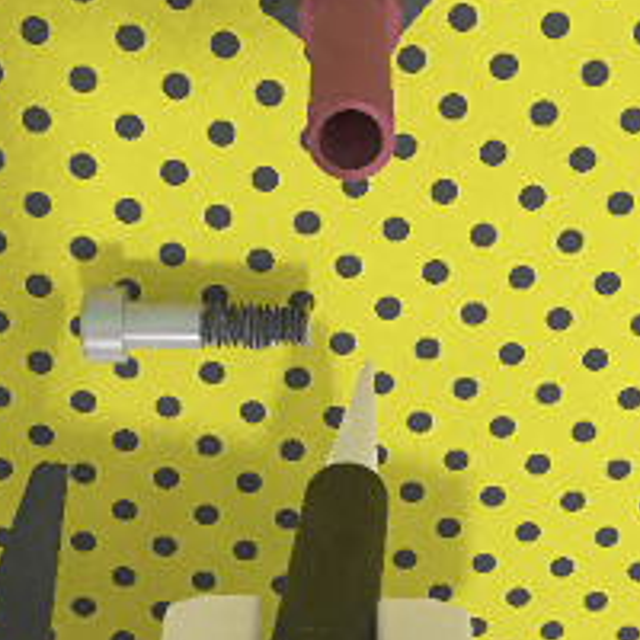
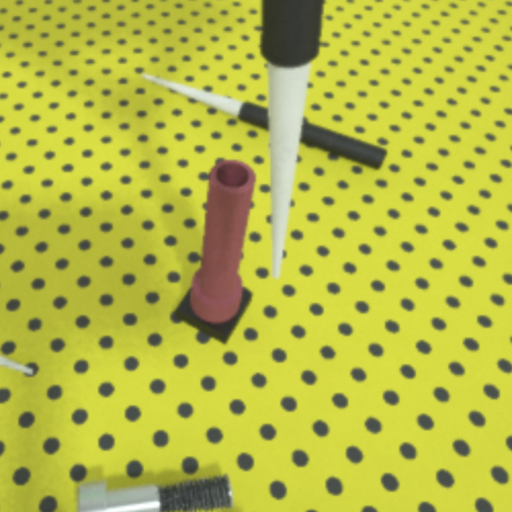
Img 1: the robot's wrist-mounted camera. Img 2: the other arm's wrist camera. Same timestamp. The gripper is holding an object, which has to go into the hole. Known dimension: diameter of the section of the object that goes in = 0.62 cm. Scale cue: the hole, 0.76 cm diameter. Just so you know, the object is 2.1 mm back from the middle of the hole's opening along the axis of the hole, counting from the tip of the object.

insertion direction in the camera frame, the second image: [-0.01, 0.64, 0.77]
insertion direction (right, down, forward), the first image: [-0.04, -0.45, 0.89]
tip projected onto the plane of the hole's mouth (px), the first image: (368, 356)
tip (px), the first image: (368, 364)
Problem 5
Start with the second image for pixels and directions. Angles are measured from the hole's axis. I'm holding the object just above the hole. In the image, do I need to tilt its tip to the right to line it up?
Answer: No
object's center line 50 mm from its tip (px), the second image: (291, 23)
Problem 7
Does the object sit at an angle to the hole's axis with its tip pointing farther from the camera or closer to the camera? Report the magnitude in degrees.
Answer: closer, 10°
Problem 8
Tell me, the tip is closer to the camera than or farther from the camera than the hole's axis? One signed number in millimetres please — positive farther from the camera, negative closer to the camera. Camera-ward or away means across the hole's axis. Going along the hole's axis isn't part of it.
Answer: -25.9
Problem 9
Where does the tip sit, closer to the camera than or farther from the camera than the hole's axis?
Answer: closer
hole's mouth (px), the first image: (350, 139)
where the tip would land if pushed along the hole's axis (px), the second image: (274, 281)
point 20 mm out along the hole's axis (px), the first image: (351, 207)
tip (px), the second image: (276, 275)
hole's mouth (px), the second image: (232, 175)
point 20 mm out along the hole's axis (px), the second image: (242, 106)
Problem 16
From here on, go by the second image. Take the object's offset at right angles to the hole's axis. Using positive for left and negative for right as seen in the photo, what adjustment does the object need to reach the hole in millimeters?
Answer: +12.7 mm
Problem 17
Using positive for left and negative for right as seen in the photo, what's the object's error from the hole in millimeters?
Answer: -12.7 mm
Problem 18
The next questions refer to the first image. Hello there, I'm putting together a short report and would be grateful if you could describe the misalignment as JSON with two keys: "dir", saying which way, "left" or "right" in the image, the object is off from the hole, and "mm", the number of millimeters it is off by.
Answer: {"dir": "right", "mm": 1.7}
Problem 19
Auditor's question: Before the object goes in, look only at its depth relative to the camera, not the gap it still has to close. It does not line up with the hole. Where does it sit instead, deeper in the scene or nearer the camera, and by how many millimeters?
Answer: Deeper in the scene, 28.8 mm
